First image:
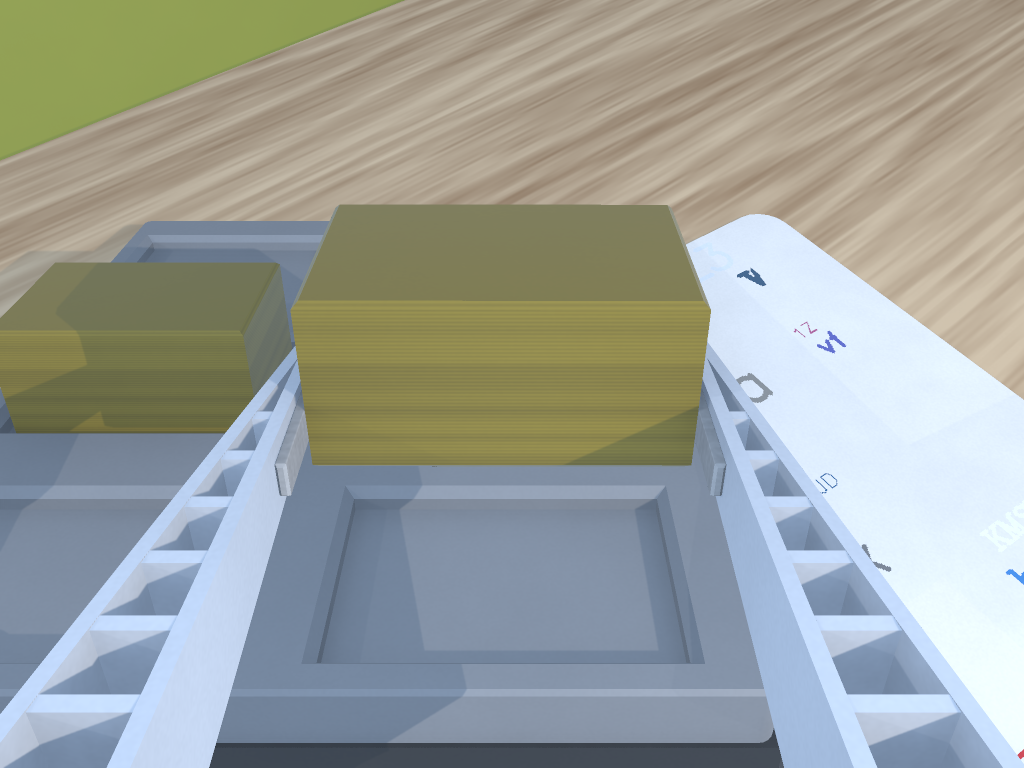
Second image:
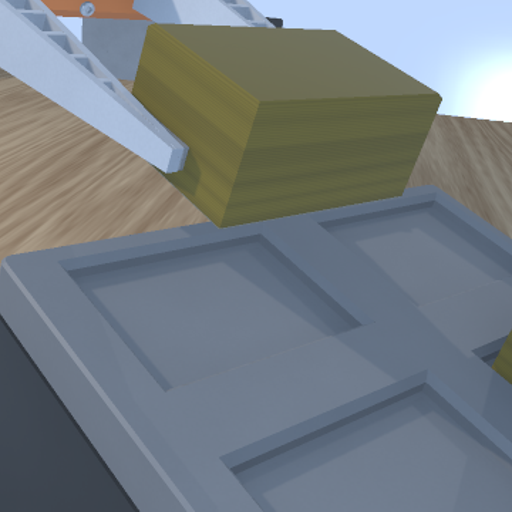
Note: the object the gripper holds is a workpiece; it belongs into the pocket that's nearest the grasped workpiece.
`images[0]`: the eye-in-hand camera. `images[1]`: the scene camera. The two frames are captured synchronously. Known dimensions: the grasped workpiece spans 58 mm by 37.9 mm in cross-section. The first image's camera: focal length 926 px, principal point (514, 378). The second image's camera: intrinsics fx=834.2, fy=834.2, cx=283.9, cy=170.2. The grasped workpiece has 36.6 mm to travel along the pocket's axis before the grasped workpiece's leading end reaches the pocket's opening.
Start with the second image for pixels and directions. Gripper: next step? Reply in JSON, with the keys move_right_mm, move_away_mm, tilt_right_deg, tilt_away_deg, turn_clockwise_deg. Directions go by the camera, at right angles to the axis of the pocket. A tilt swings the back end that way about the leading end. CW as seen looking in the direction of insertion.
{"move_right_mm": -0.6, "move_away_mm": 0.5, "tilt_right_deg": 0, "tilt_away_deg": 0, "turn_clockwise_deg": 0}
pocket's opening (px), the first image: (504, 564)
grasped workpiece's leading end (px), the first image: (503, 402)
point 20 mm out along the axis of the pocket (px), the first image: (503, 481)
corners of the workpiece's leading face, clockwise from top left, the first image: (354, 349), (653, 349), (683, 466), (320, 466)
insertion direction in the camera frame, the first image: [0.00, 0.85, 0.53]
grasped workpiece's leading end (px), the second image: (266, 170)
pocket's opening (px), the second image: (223, 292)
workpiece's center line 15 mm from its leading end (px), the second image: (285, 114)
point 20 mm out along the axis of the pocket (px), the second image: (245, 227)
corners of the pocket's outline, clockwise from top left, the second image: (68, 264), (262, 228), (365, 319), (167, 383)
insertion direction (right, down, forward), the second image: [-0.30, 0.86, 0.42]
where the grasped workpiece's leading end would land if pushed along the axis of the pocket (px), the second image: (224, 294)
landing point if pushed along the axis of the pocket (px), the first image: (504, 561)
